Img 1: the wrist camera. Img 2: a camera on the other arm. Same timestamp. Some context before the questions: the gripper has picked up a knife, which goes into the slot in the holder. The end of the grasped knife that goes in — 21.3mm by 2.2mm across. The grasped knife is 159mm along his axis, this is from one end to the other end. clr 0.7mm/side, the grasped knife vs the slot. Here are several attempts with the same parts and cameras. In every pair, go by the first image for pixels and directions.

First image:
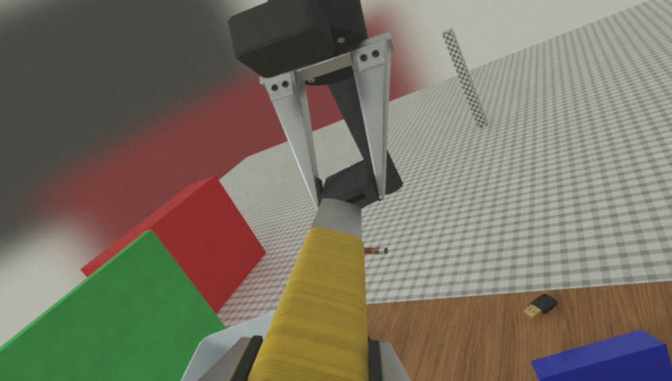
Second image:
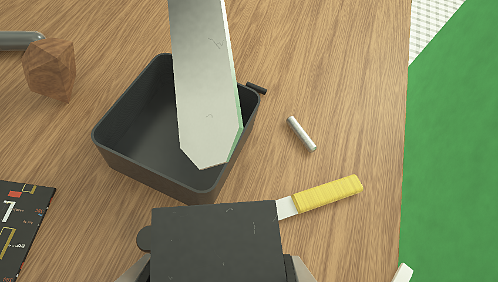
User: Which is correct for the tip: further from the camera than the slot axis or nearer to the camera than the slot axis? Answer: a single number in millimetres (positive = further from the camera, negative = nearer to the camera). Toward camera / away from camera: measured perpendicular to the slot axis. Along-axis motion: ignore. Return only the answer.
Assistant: -4

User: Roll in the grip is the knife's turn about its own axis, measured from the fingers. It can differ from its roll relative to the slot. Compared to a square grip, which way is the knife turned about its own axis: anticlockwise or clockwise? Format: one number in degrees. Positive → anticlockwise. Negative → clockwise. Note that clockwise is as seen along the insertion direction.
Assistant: -13.7

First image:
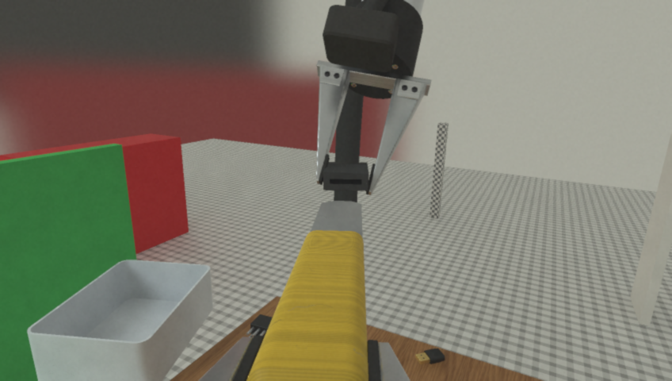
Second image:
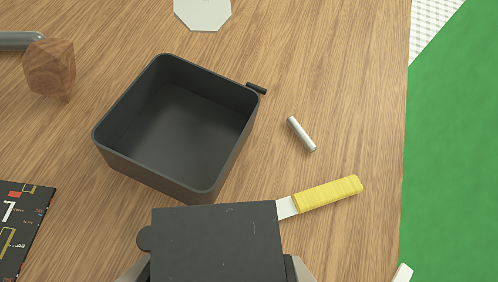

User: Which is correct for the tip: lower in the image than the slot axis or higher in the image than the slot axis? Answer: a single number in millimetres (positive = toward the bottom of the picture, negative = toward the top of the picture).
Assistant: 0

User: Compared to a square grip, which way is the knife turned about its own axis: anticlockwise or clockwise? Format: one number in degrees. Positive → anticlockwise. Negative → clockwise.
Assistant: 0.0
